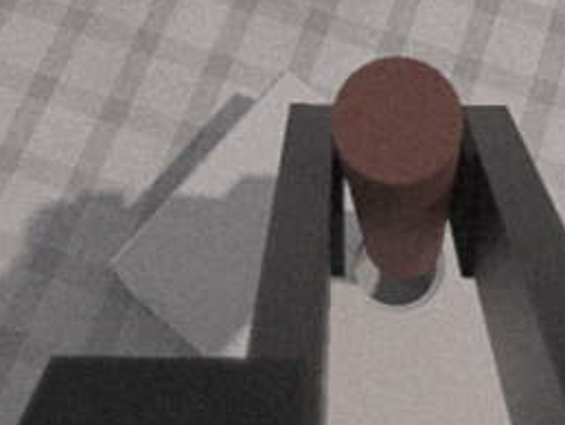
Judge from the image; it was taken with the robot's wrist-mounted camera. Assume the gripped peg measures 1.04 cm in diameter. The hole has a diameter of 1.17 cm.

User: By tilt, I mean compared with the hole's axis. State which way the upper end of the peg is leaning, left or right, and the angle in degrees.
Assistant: Left, 3 degrees
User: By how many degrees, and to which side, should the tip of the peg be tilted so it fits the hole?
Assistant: 3° to the left
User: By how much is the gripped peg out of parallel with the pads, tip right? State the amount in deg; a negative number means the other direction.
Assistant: 3
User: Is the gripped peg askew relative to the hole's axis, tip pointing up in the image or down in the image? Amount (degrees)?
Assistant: Up, 6°
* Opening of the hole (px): x=395, y=262
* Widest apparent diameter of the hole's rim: 84 px
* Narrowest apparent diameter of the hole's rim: 81 px
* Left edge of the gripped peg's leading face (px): x=364, y=239
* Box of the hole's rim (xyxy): [354, 221, 437, 304]
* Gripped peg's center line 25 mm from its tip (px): x=401, y=204
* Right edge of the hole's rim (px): x=437, y=262
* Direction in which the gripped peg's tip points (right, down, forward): [0.07, 0.33, 0.94]
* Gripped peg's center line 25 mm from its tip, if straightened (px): x=414, y=179
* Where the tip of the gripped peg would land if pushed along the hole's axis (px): x=399, y=260
